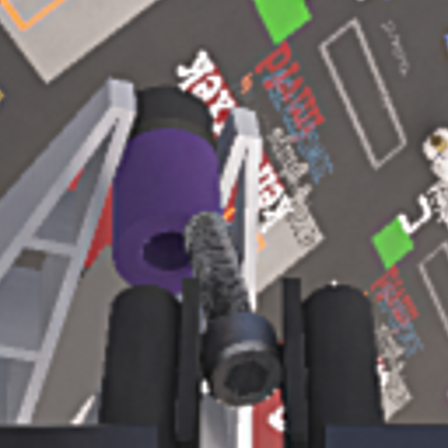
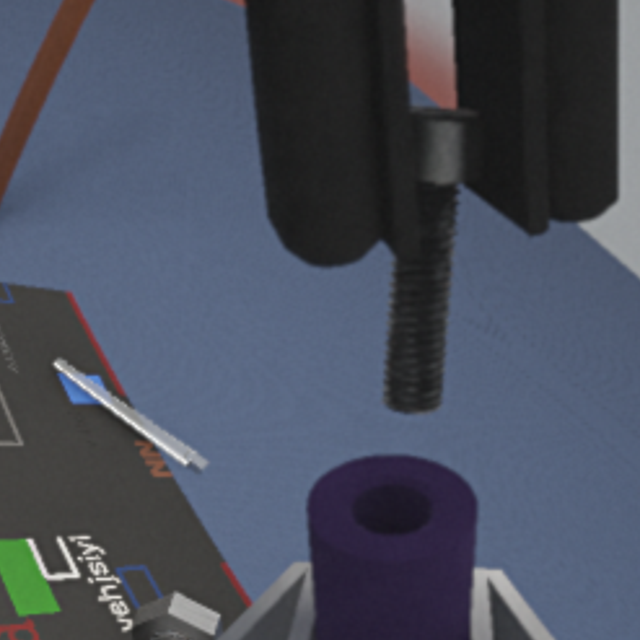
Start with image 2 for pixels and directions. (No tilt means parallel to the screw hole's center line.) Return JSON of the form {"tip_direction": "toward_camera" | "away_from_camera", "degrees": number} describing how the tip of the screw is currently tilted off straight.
{"tip_direction": "toward_camera", "degrees": 10}

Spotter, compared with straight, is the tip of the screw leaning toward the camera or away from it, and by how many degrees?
Toward the camera, 10°

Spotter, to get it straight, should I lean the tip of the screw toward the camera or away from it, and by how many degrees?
Away from the camera, 10°

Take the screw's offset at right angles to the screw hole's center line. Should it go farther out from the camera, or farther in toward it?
Farther in toward the camera, 8 mm.

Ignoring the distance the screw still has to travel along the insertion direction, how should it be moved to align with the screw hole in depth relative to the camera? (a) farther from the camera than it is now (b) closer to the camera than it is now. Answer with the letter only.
b

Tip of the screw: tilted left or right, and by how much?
Left by 3°

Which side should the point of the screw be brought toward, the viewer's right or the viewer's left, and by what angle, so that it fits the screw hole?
The viewer's right, 3°

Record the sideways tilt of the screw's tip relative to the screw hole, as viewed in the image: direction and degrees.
Left, 3°

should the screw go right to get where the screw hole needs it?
no

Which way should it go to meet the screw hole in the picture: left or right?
Left
